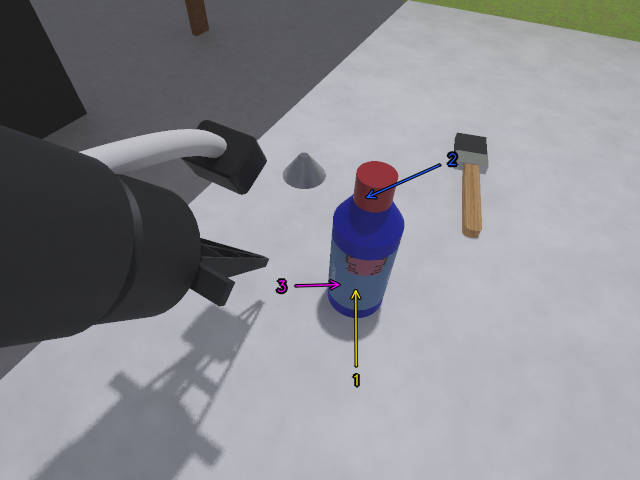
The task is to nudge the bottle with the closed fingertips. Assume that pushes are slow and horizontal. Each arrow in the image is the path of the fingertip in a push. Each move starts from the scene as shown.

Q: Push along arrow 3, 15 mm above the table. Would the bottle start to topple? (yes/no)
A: no

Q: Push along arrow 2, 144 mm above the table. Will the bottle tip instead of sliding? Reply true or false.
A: true
